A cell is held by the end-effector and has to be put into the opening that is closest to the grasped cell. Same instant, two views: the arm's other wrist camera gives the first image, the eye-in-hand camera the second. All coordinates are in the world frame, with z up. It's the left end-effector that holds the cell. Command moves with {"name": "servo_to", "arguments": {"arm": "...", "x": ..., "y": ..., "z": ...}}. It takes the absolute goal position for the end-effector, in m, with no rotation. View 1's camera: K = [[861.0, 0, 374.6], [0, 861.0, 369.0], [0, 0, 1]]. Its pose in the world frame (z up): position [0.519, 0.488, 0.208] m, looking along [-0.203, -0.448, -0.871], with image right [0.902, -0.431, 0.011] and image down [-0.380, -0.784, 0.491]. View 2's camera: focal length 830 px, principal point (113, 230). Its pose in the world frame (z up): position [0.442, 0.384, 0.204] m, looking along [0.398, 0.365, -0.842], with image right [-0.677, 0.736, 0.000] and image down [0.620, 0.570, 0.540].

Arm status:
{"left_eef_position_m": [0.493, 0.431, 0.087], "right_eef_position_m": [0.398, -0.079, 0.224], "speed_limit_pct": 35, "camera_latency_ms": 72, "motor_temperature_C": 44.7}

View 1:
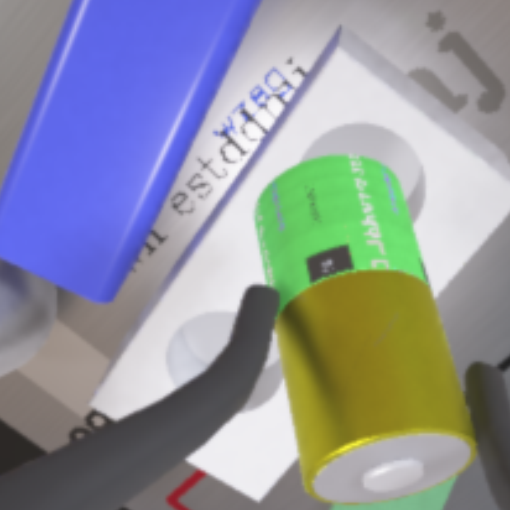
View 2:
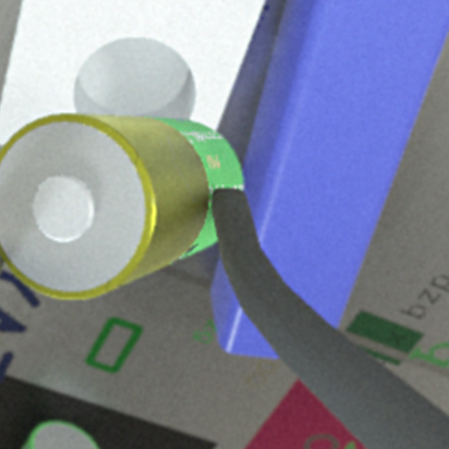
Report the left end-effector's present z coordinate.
0.087

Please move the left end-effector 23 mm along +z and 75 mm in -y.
{"name": "servo_to", "arguments": {"arm": "left", "x": 0.493, "y": 0.356, "z": 0.110}}

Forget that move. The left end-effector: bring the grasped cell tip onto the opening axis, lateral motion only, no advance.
{"name": "servo_to", "arguments": {"arm": "left", "x": 0.495, "y": 0.422, "z": 0.087}}
